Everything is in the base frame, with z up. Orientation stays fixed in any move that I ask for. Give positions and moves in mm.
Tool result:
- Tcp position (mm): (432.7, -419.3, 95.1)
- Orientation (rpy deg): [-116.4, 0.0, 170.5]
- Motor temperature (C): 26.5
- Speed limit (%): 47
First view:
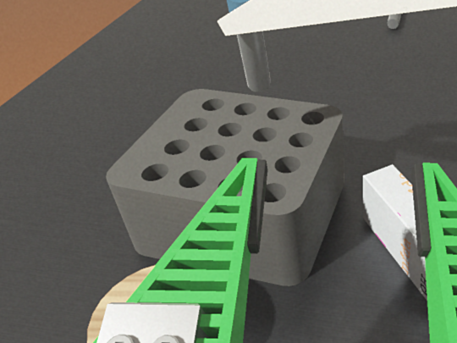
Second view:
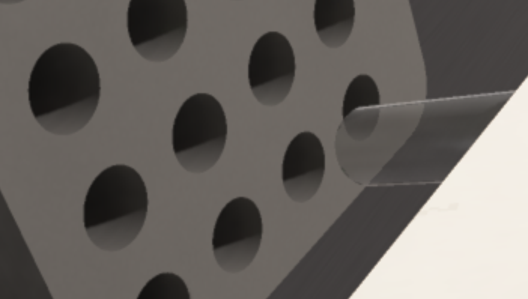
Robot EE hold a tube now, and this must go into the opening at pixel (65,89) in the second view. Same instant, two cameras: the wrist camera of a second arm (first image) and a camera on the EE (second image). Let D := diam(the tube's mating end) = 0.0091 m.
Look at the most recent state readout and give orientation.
[-116.4, 0.0, 170.5]
